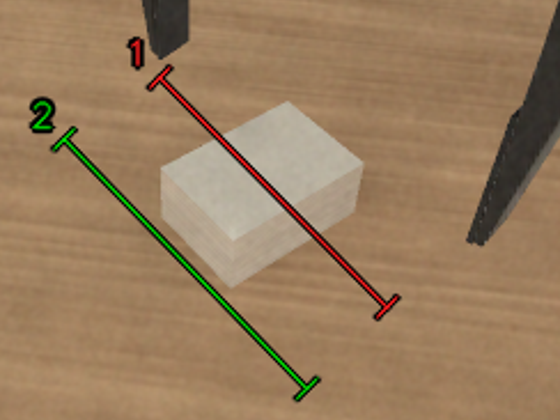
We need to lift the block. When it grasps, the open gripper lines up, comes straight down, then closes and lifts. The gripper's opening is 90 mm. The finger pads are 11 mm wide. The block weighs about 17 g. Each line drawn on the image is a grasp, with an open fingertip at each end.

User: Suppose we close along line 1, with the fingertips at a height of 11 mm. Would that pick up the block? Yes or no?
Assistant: Yes
